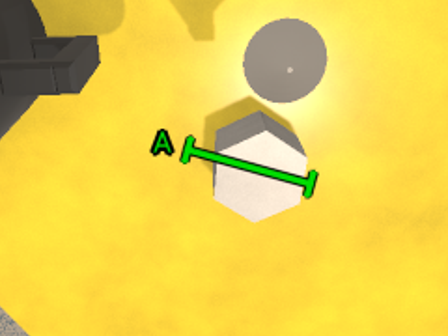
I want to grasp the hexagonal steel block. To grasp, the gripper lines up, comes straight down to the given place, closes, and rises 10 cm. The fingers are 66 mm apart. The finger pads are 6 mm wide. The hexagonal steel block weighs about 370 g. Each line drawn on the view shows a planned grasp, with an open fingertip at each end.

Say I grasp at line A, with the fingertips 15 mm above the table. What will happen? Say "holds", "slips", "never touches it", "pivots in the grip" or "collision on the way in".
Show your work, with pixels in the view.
Open fingertips: (187, 149) and (310, 184)
Way in: clear.
The fingers overlap it by 15 mm from their tips.
Width at the pads: 44 mm
Once gripped, the pads press on it about 10° from head-on.
Weight: about 370 g
Center of mass: (256, 166), 1 mm horizontally from the middle of where it's gripped
The pads can hold that.
Answer: holds
